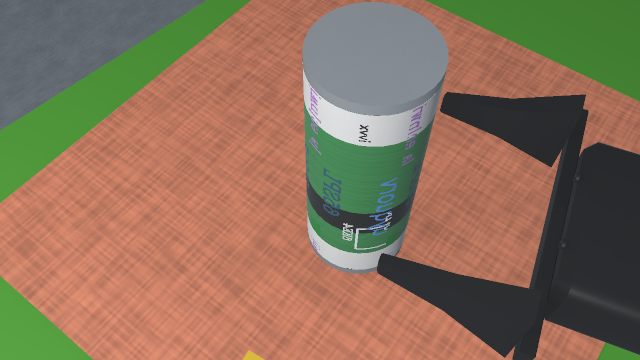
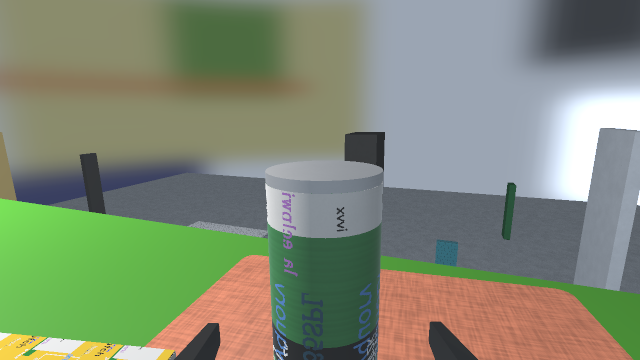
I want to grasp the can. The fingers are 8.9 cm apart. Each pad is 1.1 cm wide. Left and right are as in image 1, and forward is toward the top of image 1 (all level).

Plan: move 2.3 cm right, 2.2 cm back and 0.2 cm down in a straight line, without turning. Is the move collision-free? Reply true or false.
true
